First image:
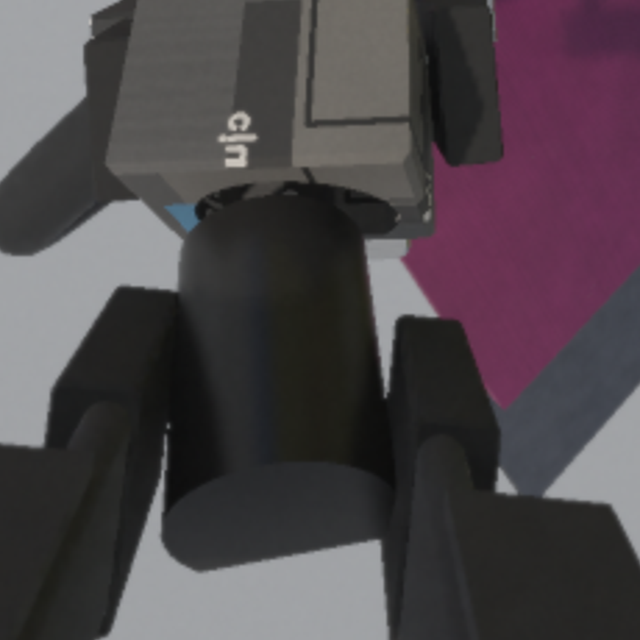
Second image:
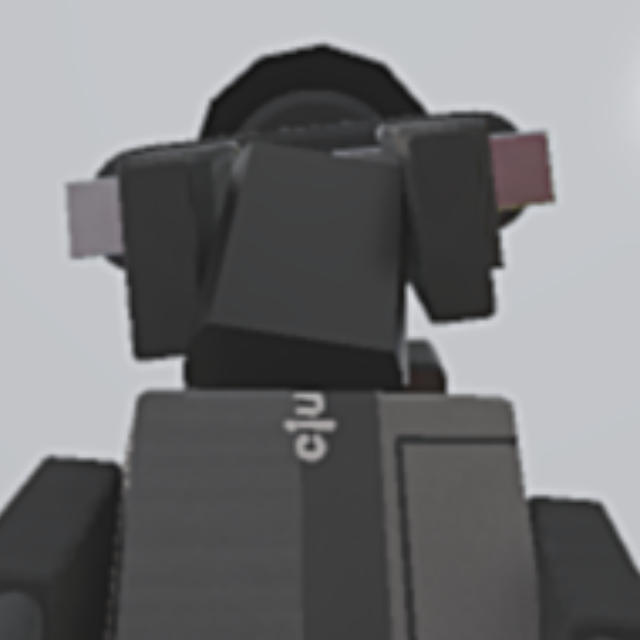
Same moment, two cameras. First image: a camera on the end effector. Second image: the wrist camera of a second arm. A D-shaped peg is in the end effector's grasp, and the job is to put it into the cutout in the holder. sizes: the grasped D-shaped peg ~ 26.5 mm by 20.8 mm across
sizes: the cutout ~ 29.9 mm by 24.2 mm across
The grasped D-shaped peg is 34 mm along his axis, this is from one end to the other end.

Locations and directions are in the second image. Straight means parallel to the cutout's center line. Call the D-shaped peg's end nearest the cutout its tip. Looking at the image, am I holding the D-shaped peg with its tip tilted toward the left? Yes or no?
Yes
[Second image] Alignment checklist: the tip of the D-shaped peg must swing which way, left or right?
right
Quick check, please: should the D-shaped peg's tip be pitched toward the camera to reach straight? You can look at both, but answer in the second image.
No
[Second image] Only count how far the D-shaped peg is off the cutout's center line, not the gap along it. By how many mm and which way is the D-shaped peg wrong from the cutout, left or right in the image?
3 mm left
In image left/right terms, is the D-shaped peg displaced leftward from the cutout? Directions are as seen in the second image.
Yes
